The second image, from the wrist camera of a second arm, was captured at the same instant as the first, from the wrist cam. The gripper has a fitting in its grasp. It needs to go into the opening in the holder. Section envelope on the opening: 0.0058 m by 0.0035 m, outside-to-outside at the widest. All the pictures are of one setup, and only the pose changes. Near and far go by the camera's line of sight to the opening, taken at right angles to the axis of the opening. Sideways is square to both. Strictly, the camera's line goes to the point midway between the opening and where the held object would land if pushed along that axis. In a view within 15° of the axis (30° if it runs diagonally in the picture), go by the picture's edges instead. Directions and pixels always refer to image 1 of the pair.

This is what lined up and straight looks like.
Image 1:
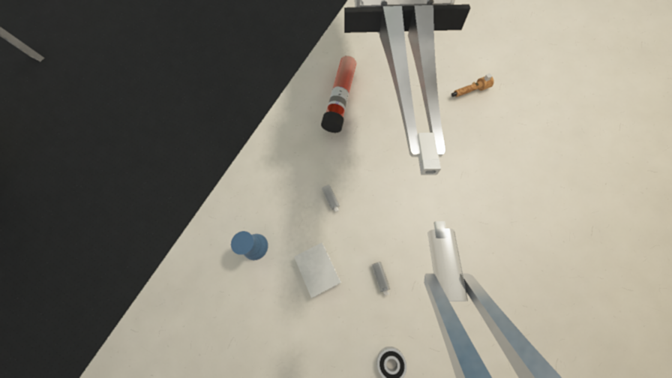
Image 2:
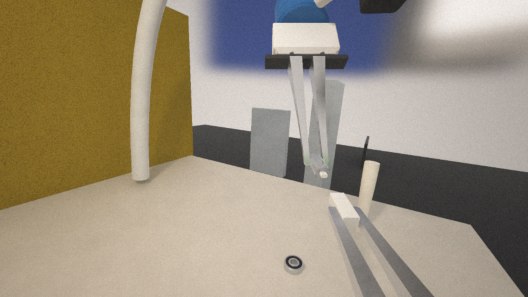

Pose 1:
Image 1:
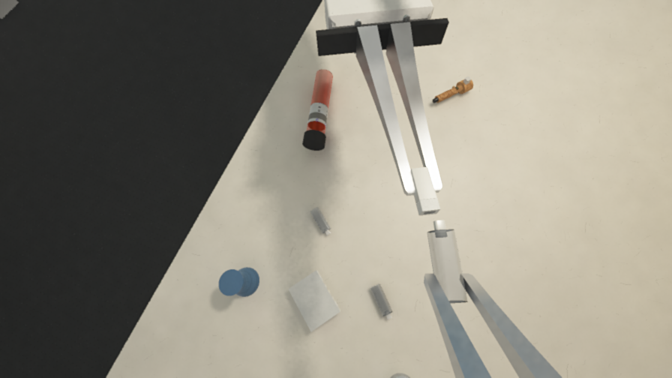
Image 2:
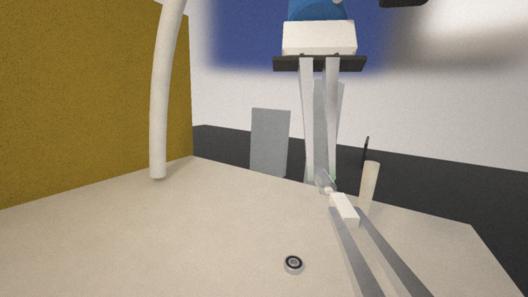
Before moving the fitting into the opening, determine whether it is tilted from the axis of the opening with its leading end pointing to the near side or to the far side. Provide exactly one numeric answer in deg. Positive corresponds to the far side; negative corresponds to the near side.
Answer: -6.1
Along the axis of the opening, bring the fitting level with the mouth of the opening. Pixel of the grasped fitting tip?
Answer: (436, 211)
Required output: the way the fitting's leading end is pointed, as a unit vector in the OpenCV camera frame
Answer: [-0.05, -0.95, 0.30]

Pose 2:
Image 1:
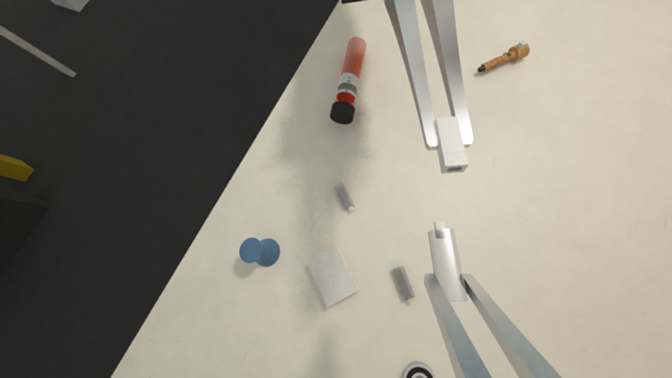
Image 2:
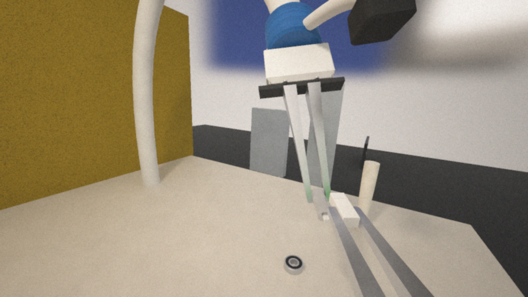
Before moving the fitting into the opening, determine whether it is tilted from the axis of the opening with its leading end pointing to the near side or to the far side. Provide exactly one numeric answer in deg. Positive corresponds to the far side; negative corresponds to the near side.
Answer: 2.0
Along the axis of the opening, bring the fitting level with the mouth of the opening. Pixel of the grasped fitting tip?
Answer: (434, 196)
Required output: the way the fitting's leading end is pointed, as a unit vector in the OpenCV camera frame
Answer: [0.01, -0.90, 0.43]

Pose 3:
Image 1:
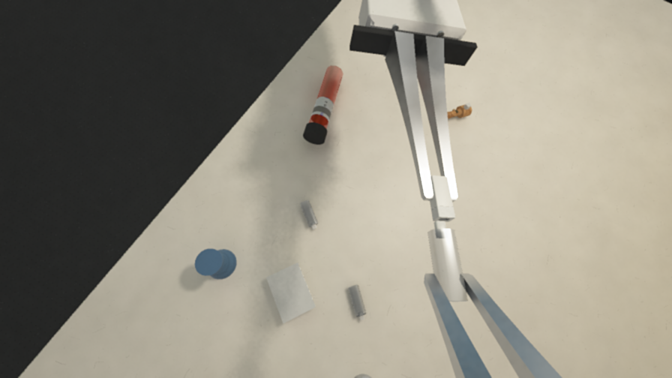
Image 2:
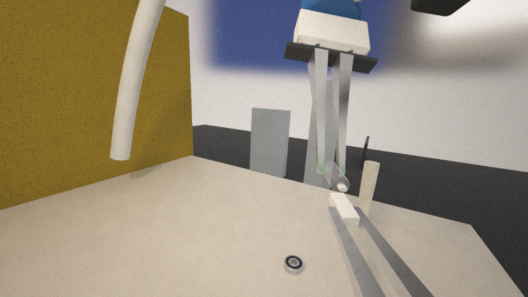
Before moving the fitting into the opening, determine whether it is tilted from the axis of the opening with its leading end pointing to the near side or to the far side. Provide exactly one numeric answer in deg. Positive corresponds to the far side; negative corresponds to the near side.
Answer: 0.2
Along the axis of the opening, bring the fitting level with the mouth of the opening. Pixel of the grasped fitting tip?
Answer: (438, 216)
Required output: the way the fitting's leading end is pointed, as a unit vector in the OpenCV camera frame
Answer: [0.01, -0.90, 0.43]

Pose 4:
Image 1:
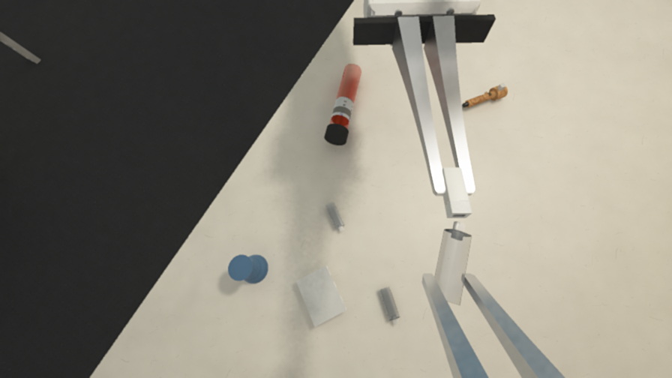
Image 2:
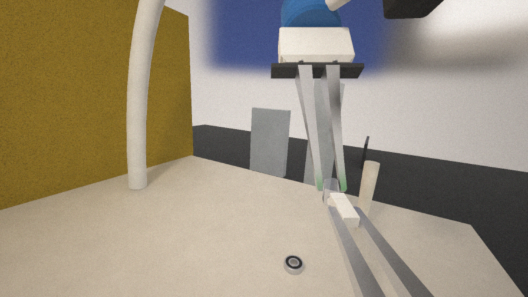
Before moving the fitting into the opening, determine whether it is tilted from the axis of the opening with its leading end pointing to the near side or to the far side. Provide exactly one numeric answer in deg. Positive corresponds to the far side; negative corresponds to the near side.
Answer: -0.9
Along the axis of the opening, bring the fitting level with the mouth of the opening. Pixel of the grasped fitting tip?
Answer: (458, 219)
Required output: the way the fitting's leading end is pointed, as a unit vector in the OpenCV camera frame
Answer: [0.30, -0.92, 0.26]

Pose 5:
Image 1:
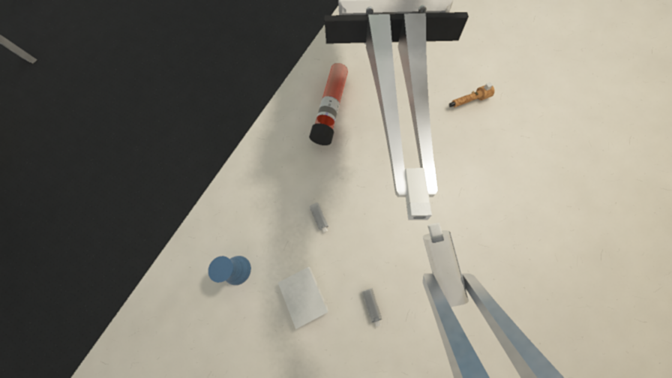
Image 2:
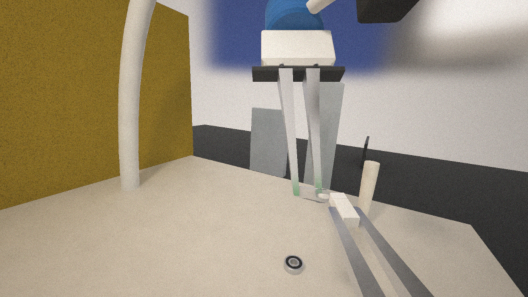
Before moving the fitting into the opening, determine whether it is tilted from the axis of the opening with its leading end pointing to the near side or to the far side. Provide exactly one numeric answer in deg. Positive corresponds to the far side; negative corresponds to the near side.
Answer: -31.2
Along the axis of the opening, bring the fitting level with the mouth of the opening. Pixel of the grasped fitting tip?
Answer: (432, 218)
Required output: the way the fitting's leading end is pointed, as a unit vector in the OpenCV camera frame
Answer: [-0.27, -0.96, -0.04]
